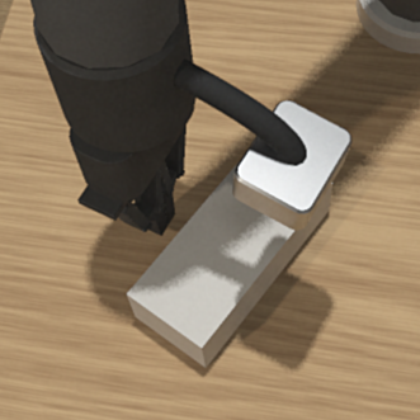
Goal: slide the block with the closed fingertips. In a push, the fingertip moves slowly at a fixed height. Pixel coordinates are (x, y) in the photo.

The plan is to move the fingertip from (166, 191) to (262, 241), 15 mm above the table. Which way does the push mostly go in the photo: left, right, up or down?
right

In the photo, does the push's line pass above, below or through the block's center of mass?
Above it

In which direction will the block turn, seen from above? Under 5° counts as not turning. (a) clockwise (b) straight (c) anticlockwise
a
